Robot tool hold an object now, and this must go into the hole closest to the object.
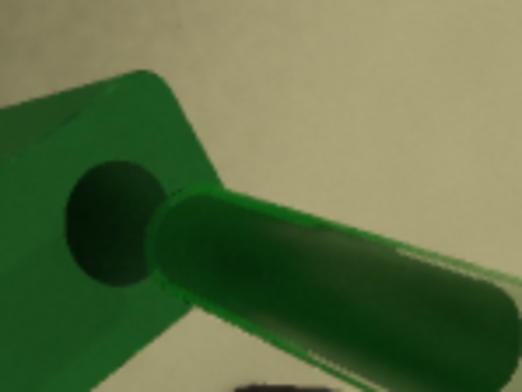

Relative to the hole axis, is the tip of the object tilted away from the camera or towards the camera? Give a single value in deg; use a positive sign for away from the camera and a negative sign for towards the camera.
11
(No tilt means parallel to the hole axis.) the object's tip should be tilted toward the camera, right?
yes
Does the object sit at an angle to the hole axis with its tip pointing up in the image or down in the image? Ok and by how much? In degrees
Up, 11°
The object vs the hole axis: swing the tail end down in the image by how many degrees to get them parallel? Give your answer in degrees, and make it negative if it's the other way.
-11
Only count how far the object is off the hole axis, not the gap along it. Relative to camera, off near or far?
Far
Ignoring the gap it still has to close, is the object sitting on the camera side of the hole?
No
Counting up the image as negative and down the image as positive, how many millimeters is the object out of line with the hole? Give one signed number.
+2.5 mm
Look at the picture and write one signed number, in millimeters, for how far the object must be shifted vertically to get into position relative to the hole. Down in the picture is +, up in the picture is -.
-2.5 mm
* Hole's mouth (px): (119, 223)
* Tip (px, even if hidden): (194, 241)
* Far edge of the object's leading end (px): (243, 238)
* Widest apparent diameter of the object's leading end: 107 px
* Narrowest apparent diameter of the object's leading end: 96 px
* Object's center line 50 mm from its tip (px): (480, 355)
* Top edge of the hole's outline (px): (114, 160)
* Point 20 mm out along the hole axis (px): (232, 211)
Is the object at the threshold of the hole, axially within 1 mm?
No
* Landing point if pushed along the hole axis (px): (141, 245)
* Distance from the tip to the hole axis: 3.5 mm
